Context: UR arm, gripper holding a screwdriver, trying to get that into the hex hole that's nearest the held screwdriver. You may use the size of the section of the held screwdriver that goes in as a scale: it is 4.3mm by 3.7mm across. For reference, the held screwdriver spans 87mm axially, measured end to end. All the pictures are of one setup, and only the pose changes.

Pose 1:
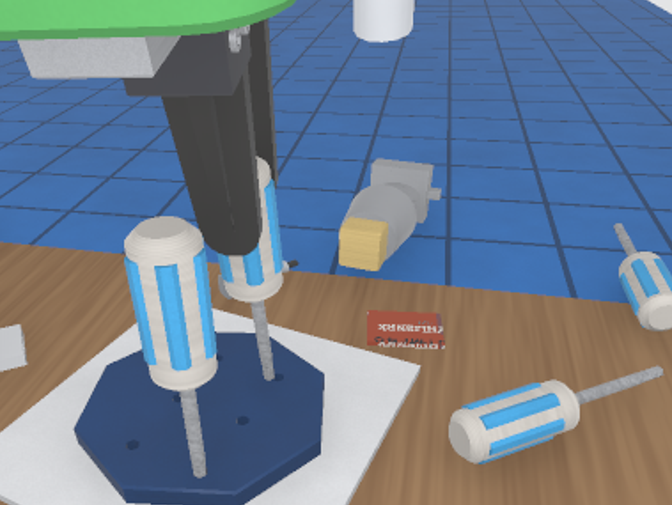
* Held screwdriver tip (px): x=269, y=376
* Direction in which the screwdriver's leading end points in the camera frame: [0.09, 0.66, 0.75]

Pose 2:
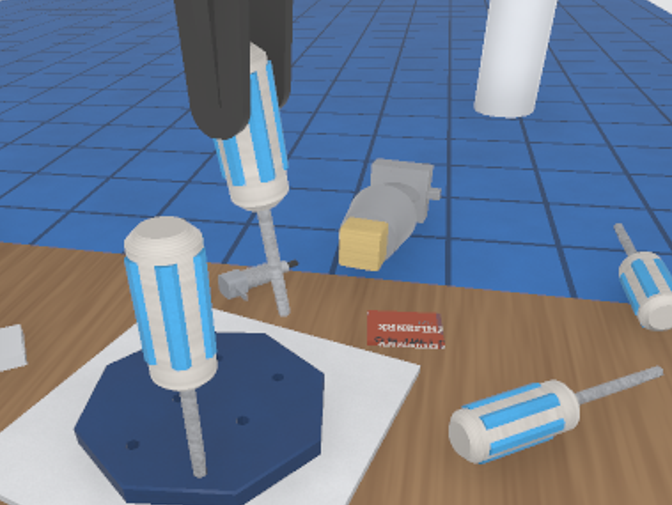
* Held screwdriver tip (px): x=284, y=313
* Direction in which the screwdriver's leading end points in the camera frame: [0.17, 0.75, 0.64]
